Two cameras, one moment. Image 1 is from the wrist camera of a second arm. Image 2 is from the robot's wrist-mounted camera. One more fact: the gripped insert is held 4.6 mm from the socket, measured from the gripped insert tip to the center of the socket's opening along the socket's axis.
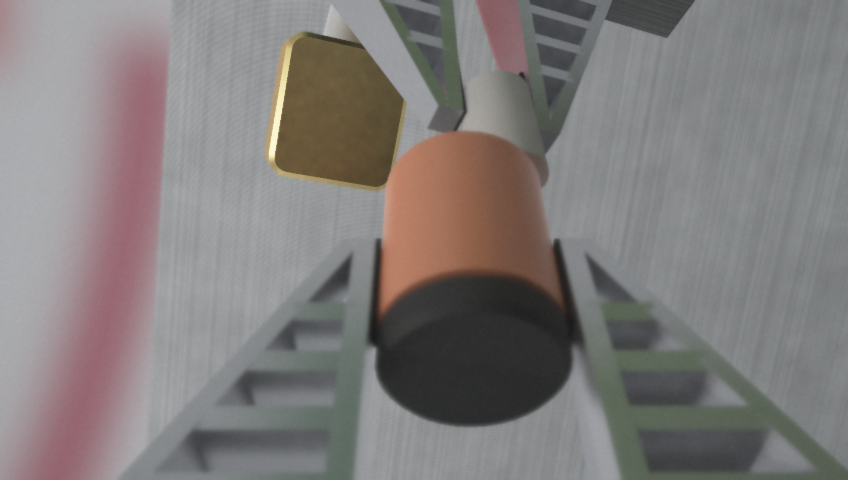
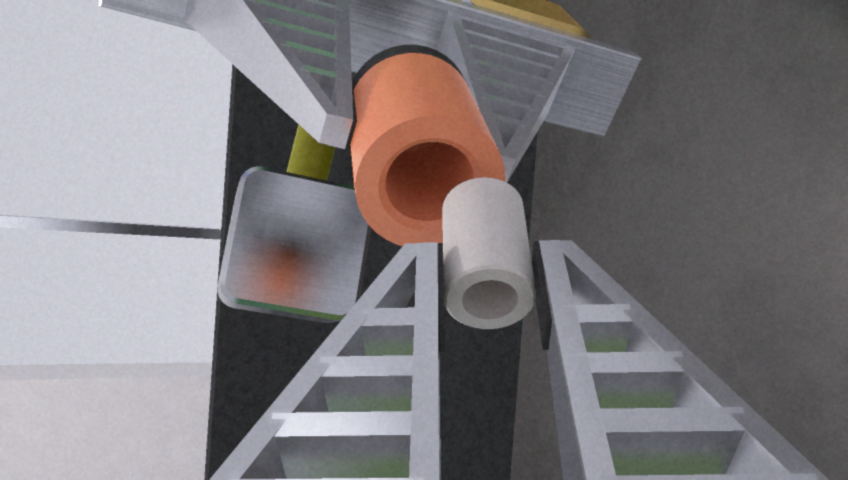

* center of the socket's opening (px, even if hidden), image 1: [462, 195]
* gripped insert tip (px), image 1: [510, 178]
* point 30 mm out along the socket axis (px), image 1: [456, 90]
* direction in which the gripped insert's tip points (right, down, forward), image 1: [0.08, 0.79, -0.61]
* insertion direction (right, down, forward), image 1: [0.00, 0.67, -0.74]
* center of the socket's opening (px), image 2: [430, 186]
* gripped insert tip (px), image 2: [482, 209]
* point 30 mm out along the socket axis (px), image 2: [465, 310]
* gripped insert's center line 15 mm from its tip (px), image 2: [488, 282]
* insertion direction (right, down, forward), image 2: [-0.12, -0.54, 0.83]
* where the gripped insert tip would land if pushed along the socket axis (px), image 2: [477, 194]
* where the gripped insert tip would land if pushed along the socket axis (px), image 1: [512, 197]
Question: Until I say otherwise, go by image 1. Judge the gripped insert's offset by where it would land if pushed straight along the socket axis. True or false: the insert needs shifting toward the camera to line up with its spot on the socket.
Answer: True
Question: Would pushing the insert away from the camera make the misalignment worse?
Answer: Yes
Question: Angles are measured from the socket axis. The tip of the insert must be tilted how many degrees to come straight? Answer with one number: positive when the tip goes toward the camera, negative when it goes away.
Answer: +11.1°
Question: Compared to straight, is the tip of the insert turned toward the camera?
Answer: No
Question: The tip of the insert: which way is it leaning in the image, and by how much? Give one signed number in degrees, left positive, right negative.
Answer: -3.0°
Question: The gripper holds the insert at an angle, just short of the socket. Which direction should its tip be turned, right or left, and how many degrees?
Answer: Left, 3.0 degrees
